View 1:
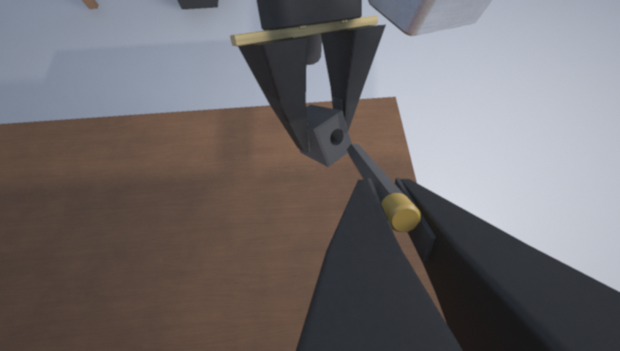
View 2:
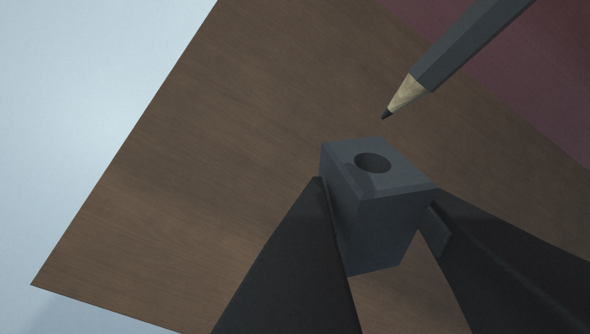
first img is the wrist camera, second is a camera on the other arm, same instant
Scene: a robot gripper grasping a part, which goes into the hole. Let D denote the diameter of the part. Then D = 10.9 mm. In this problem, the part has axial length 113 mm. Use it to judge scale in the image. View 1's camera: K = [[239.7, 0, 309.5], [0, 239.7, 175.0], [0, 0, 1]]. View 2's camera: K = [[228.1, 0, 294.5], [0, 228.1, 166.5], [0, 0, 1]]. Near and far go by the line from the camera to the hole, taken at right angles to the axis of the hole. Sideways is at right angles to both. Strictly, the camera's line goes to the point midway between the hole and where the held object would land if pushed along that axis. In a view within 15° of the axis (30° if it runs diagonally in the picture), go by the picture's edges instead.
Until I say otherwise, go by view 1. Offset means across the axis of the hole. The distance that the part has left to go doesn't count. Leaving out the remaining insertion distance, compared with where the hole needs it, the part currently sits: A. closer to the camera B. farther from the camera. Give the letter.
B
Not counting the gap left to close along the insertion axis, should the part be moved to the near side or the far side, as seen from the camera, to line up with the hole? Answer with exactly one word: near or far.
near
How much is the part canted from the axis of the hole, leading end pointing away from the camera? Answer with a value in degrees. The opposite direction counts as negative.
31
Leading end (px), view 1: (350, 145)
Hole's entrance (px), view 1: (336, 137)
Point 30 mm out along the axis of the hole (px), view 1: (362, 145)
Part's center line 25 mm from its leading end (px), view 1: (356, 153)
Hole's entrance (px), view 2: (372, 162)
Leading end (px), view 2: (381, 118)
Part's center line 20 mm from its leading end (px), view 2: (432, 70)
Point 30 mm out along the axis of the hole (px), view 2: (393, 83)
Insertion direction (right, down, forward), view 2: [-0.02, 0.81, 0.58]
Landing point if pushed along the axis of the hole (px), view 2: (371, 158)
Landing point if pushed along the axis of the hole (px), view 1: (336, 140)
